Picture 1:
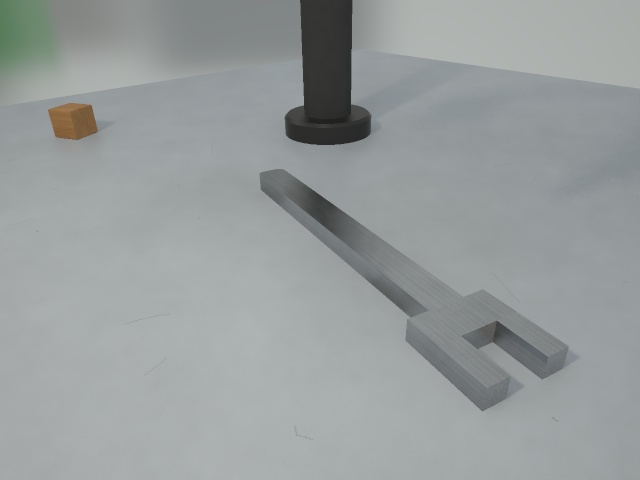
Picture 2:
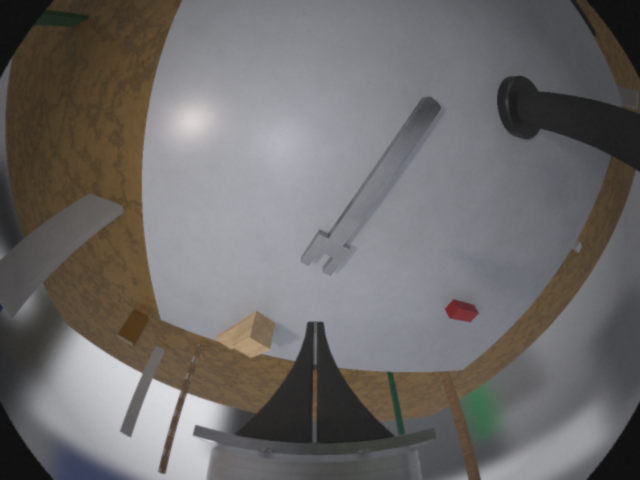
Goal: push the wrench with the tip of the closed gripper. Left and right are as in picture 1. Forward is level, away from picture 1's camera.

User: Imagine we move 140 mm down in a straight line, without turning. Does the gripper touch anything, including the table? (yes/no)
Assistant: no
